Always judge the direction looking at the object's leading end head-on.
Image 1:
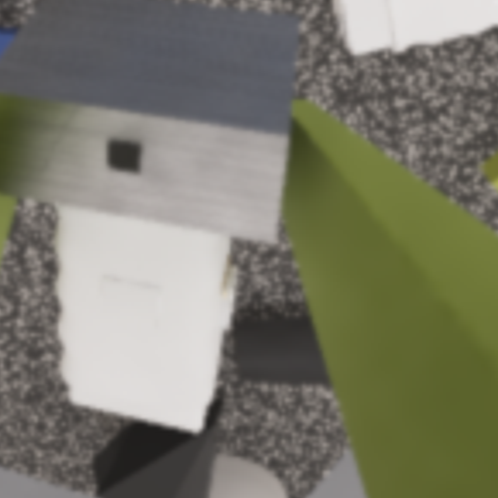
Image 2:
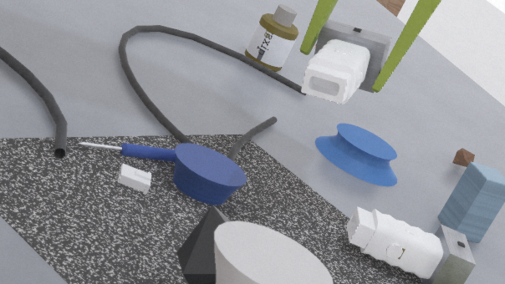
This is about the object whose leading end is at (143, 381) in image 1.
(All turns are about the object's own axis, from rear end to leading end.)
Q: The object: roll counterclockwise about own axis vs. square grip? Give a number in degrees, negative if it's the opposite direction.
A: +12.9
